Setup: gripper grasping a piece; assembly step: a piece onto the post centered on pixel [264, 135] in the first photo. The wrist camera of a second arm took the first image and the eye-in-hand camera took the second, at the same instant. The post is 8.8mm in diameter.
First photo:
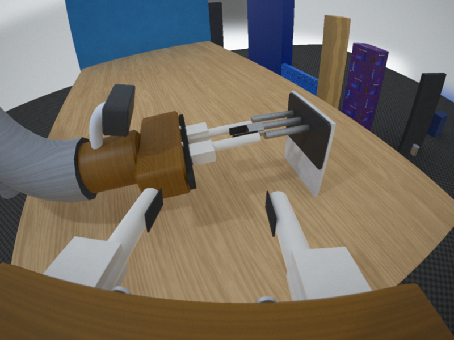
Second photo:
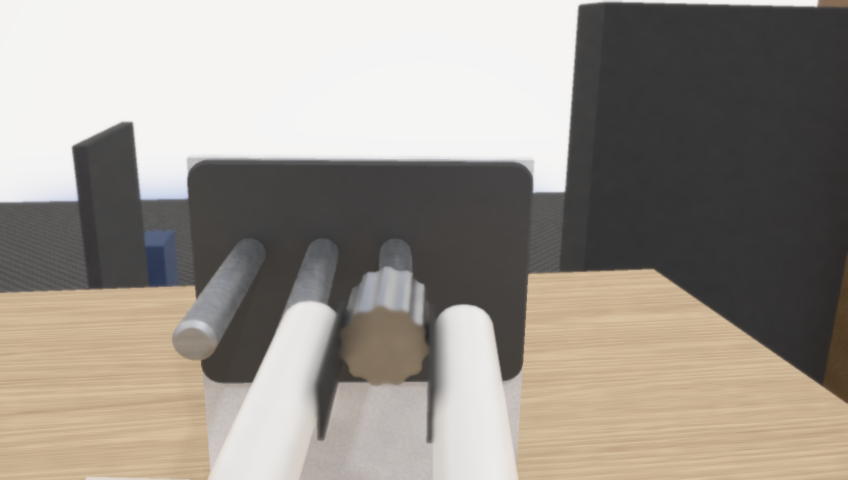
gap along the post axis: 2.1 mm
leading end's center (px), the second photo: [389, 304]
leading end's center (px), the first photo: [262, 128]
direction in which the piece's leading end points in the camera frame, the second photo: [0.02, -0.33, 0.94]
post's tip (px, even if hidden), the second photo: [397, 341]
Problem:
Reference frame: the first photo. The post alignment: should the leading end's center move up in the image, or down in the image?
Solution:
down
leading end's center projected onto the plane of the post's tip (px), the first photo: [264, 128]
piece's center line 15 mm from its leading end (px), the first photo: [249, 131]
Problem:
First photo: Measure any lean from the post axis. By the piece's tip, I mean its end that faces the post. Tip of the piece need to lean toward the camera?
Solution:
No
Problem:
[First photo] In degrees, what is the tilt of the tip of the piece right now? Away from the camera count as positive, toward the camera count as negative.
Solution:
-5°
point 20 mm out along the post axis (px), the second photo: [398, 389]
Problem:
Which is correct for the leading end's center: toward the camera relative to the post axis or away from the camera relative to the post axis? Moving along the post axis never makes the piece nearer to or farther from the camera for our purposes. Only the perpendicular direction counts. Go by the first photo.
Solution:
toward
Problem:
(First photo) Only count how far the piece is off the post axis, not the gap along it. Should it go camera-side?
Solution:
No.
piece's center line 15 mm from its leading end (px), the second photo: [384, 340]
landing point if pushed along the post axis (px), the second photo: [389, 300]
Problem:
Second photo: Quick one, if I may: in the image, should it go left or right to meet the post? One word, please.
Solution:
right
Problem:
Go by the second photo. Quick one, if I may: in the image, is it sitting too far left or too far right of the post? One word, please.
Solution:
left
